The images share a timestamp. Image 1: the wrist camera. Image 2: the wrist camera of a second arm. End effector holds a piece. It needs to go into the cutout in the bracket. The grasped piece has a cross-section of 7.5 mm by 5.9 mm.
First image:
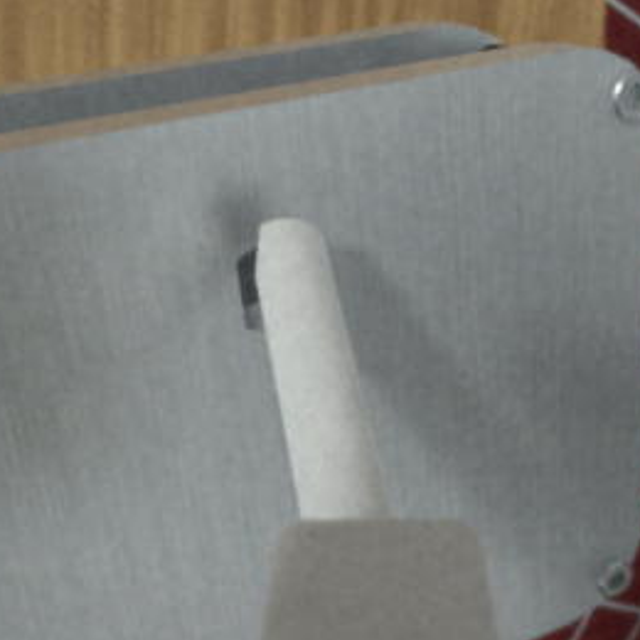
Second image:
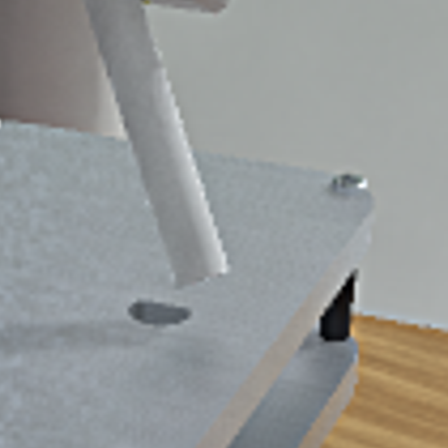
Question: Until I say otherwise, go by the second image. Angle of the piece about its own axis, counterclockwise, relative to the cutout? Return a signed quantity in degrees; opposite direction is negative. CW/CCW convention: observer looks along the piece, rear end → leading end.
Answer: -5

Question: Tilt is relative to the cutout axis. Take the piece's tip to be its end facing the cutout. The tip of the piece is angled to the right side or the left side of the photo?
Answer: It is angled to the right side.

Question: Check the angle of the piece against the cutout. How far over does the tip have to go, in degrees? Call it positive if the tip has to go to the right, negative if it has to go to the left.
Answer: -21°

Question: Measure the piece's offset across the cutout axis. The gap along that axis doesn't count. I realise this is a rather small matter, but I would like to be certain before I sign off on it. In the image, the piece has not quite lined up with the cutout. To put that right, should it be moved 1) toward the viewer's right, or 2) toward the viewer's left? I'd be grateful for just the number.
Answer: 2

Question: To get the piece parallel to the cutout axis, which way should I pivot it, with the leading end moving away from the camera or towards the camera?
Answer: away

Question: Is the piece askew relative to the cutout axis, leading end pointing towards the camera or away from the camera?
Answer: towards

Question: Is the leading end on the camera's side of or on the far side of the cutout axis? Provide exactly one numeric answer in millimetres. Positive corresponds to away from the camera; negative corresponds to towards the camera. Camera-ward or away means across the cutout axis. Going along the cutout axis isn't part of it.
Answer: -1.7
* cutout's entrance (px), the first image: (266, 289)
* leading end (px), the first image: (281, 248)
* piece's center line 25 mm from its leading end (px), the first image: (334, 491)
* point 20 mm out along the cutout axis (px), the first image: (358, 365)
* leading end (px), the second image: (202, 279)
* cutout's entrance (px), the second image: (159, 311)
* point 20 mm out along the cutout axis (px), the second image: (165, 180)
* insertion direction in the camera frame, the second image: [0.03, 0.88, 0.47]
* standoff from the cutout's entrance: 6.1 mm
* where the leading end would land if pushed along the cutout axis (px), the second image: (200, 319)
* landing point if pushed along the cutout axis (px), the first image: (256, 230)
